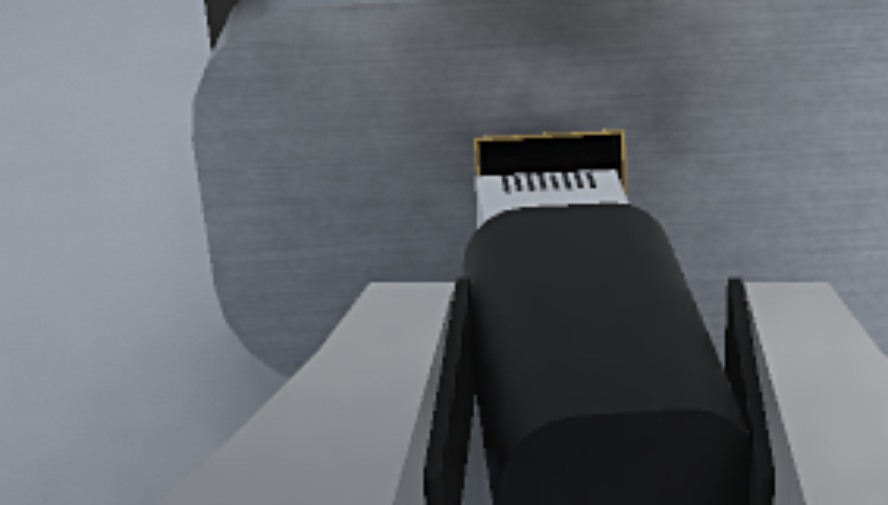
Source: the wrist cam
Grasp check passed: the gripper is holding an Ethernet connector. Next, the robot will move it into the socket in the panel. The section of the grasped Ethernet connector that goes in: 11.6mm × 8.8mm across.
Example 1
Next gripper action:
Tilt the Ethernet connector's back end 4° to the left, pivoting on its tip. Twist it 2° anticlockwise, as seen from its back end. Shift the Ethernet connector 0.7 mm to the right. Then guide it straight in.
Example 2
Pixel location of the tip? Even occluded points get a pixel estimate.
[546, 209]
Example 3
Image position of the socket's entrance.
[551, 177]
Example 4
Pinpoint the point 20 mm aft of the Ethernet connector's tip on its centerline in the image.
[574, 312]
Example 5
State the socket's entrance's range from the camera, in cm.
15.2 cm
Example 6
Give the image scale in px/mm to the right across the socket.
11.5
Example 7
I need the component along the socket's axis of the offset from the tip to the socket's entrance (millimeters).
6.8 mm
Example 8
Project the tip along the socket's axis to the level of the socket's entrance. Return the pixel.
[543, 179]
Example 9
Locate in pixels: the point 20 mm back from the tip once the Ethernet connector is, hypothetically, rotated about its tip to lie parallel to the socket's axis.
[553, 314]
